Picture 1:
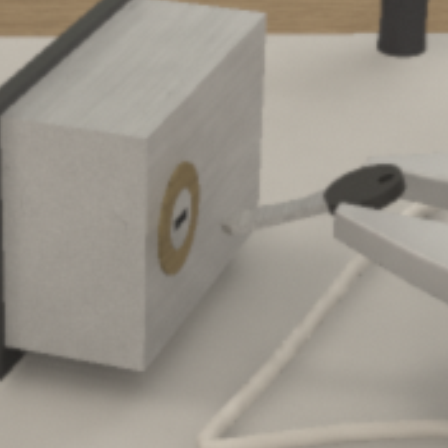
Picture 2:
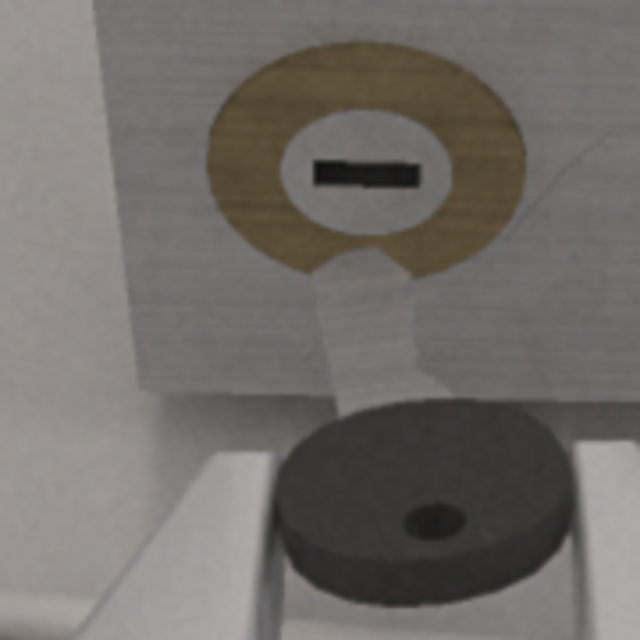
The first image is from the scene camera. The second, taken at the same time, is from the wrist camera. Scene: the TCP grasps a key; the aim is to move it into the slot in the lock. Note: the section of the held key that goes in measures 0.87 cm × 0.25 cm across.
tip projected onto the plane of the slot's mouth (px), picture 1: x=181, y=218
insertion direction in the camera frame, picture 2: [-0.02, -0.71, 0.70]
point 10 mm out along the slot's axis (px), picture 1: x=220, y=225
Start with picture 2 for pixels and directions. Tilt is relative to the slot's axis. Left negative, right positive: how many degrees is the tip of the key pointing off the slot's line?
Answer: -7°
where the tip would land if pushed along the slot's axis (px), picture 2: x=367, y=174
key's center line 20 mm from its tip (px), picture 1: x=301, y=206
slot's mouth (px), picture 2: x=366, y=174
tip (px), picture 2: x=363, y=262
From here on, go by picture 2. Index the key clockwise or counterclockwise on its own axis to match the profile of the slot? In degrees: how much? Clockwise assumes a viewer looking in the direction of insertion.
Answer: 5 degrees clockwise
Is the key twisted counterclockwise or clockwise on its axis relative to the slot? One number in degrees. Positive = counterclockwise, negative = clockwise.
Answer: +5
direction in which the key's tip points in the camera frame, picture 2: [-0.18, -0.42, 0.89]
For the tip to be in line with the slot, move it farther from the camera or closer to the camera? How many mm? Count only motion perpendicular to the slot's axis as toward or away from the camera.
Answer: 0.0 mm
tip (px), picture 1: x=222, y=225
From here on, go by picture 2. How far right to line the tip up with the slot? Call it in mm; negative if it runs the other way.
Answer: 0.0
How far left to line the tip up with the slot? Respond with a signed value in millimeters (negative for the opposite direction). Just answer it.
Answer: 0.0
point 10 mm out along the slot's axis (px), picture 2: x=363, y=257
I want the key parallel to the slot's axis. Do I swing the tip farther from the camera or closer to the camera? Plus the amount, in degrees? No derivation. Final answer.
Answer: 21 degrees closer
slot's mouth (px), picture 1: x=181, y=219
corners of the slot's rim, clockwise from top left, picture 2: x=312, y=159, x=421, y=162, x=420, y=188, x=312, y=185
